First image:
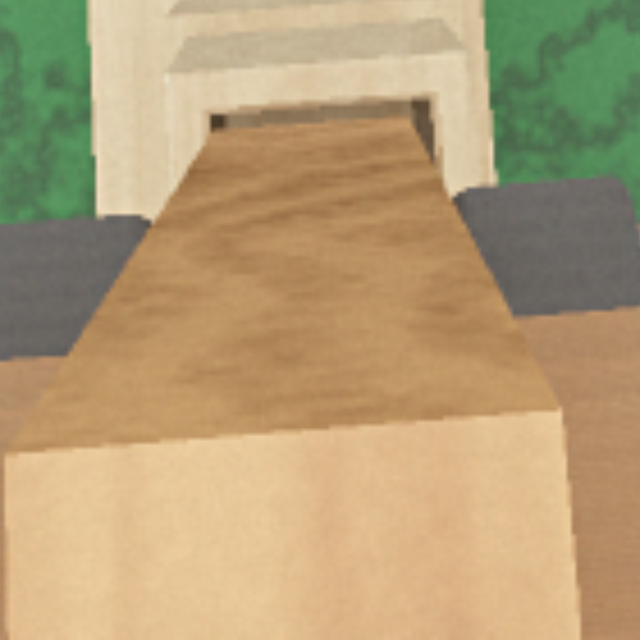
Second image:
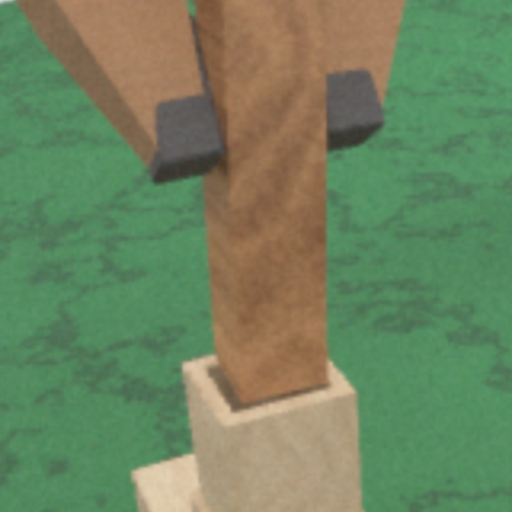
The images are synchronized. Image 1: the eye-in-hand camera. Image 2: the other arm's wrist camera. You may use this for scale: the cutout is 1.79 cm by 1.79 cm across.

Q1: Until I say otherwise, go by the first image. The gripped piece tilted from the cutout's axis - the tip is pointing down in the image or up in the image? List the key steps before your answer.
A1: Tip at (316, 226)
50 mm back along its center line: (312, 368)
If it were straight, that would be at (328, 428)
The difference has a component of 59.7 px up in the image
At about 20.62 px/mm, that's 59.7 / 20.62 = 2.9 mm
Its rear end leans asin(2.9 / 50) = 3° that way, so its tip points down in the image
=> down
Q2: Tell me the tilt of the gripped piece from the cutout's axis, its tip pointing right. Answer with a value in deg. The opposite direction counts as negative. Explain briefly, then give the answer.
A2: Tip at (316, 226)
50 mm back along its center line: (312, 368)
If it were straight, that would be at (328, 428)
The difference has a component of 16.5 px left
At about 19.35 px/mm, that's 16.5 / 19.35 = 0.9 mm
Its rear end leans asin(0.9 / 50) = 1° that way, so its tip points right
=> 1
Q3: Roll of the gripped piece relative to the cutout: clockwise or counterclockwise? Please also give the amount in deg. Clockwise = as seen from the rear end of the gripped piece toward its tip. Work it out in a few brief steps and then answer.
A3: Across its tip, its midline runs from (217, 234) to (415, 219)
Matched to the cutout, that would run from (217, 234) to (415, 219)
So it's rolled about 0°
=> 0°
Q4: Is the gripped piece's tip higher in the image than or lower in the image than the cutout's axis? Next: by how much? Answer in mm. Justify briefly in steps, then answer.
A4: Tip at (316, 226), cutout at (328, 223)
Gap along the axis ≈ 0.7 mm
Pushed straight in, it lands at (316, 225)
Its miss has a component of 1.3 px down in the image
Scale that way ≈ 13.22 px/mm
Offset = 1.3 / 13.22 = 0.1 mm
=> lower, 0.1 mm
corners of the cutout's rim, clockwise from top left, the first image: (209, 115), (431, 98), (448, 333), (221, 351)
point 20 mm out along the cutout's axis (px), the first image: (333, 284)
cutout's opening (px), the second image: (266, 375)
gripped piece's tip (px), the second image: (270, 370)
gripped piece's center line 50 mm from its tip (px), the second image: (260, 103)
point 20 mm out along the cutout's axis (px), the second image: (257, 274)
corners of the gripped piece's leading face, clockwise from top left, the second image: (215, 359), (296, 340), (327, 382), (243, 403)
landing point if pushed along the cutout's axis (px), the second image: (270, 374)
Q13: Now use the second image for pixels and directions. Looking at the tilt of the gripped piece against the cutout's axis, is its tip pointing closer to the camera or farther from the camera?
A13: farther
